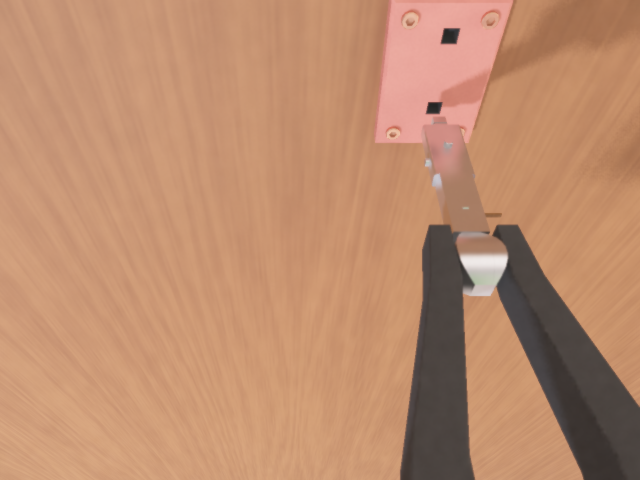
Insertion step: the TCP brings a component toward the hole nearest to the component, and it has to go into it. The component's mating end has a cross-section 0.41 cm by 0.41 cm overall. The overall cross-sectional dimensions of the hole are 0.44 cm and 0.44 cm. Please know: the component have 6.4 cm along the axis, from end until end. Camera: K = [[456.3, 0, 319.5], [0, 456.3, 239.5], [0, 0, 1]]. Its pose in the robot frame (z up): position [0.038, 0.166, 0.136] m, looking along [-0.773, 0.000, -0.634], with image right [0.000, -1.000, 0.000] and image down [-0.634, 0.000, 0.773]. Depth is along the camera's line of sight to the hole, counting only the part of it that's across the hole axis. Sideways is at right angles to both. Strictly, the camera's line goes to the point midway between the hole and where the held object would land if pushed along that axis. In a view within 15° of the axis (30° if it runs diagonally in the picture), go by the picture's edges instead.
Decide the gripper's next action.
It's lined up and straight, so guide it straight in.
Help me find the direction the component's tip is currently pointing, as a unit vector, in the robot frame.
[0.00, 0.00, -1.00]
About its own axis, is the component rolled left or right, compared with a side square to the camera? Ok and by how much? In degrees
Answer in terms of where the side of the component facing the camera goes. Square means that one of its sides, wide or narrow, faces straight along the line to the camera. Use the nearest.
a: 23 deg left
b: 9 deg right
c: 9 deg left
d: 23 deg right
d
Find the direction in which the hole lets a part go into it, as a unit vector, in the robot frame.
[0.00, 0.00, -1.00]
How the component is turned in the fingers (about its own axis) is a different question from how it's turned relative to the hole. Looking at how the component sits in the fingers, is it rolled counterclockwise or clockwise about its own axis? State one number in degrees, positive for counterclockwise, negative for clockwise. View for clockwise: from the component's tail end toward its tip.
0
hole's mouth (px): (434, 108)
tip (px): (437, 121)
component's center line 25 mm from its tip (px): (451, 174)
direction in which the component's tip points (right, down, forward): [0.00, -0.77, 0.63]
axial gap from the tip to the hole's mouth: 7 mm
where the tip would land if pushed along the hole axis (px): (434, 108)
